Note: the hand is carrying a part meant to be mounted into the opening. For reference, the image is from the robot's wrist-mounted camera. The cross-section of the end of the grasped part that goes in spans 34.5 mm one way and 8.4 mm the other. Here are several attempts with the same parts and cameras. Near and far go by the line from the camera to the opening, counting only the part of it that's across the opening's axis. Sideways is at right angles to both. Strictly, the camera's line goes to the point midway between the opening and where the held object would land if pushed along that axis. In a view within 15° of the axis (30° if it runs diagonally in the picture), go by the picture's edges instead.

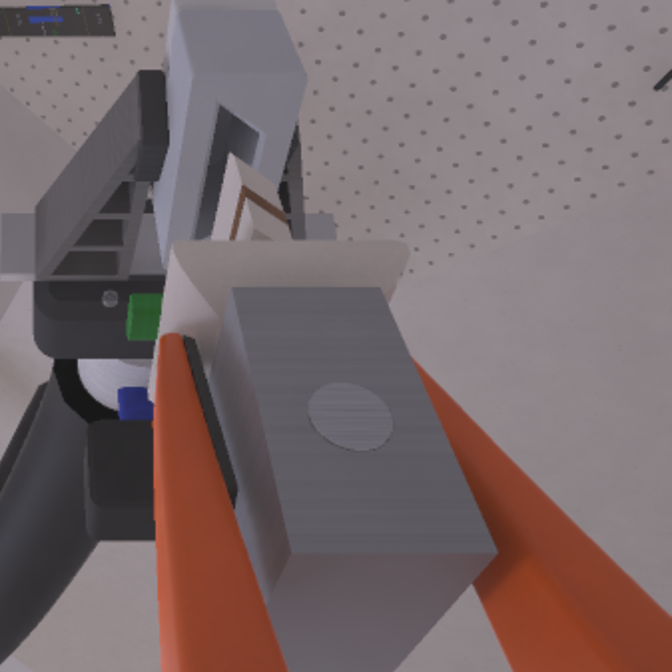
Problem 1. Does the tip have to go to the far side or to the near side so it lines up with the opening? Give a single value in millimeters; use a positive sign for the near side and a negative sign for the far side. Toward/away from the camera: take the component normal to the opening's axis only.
0.0

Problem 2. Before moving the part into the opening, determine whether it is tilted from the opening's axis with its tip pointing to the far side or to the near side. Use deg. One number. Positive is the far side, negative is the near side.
0

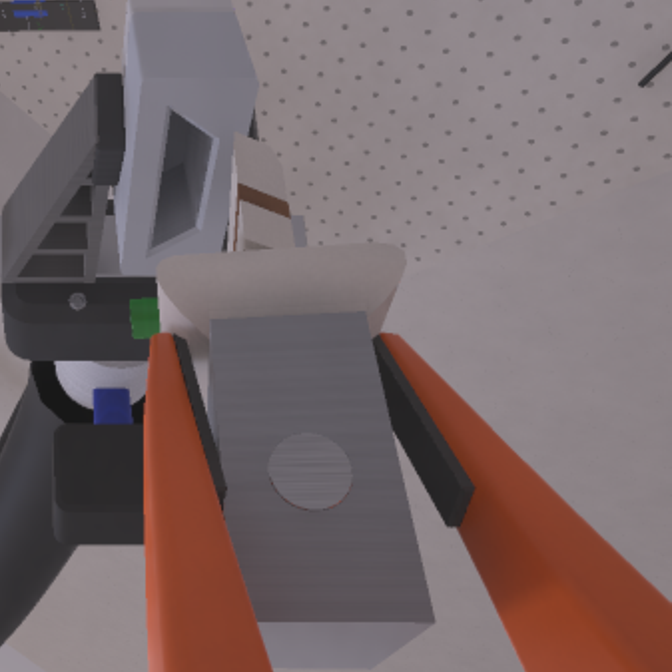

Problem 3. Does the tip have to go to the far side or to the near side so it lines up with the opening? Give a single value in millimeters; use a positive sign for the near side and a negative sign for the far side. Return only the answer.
-3.2

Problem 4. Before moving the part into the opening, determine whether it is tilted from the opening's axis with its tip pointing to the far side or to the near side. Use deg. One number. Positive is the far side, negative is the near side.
-11

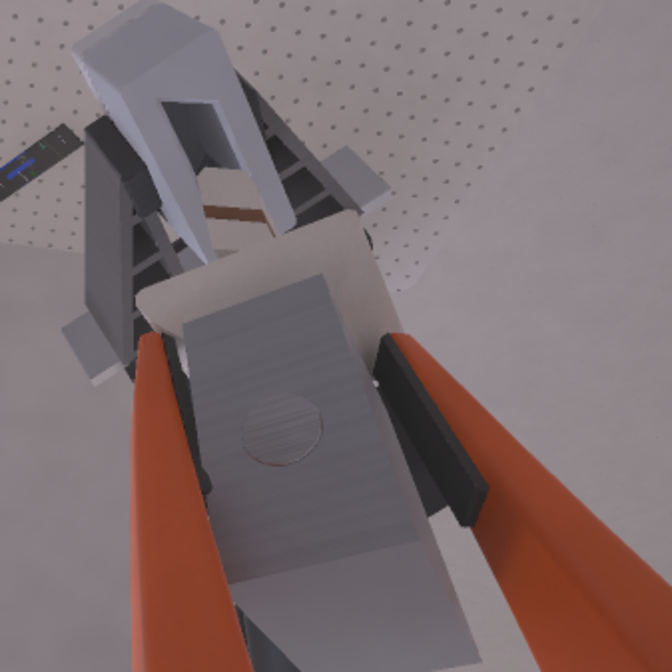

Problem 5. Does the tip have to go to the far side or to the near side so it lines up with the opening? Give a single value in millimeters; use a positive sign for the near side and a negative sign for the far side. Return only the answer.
6.1

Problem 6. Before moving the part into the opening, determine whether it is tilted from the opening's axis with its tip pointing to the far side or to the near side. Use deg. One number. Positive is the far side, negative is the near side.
1

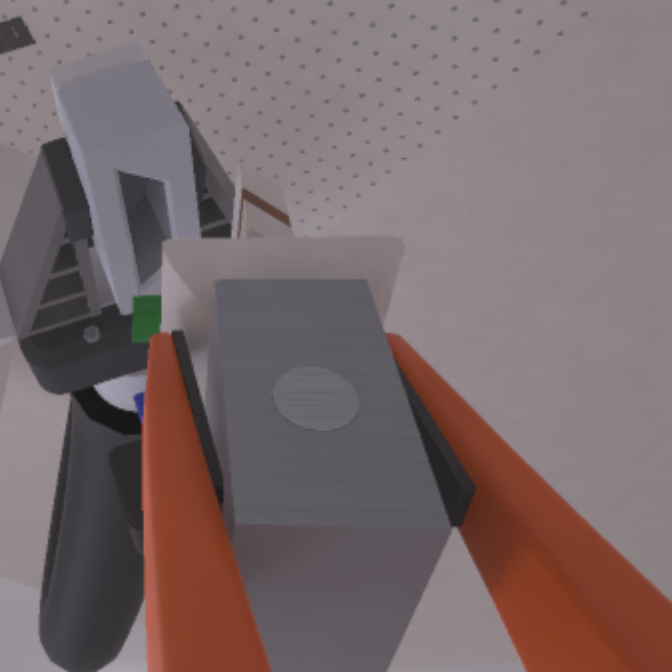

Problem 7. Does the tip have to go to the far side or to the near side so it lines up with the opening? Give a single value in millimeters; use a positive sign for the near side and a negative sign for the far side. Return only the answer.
-2.2

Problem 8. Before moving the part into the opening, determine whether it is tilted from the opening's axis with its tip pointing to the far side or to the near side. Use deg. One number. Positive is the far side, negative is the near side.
11

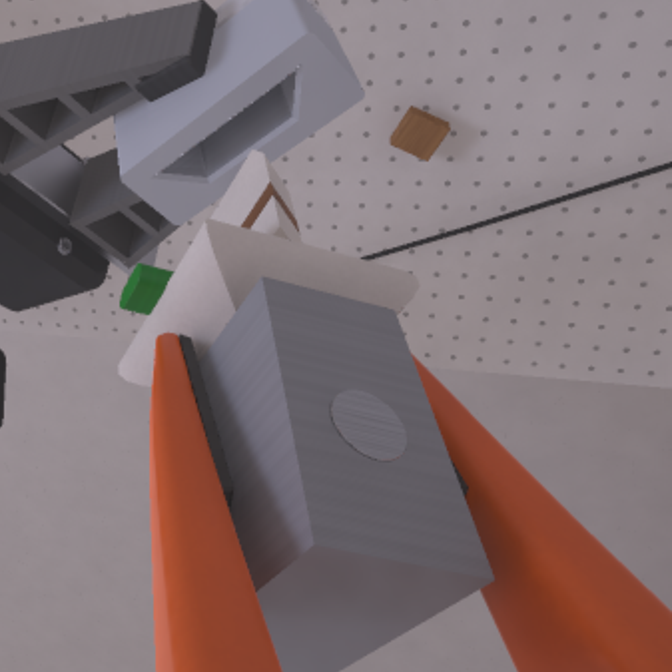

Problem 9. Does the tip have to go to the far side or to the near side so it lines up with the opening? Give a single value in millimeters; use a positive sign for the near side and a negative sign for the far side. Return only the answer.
-1.7
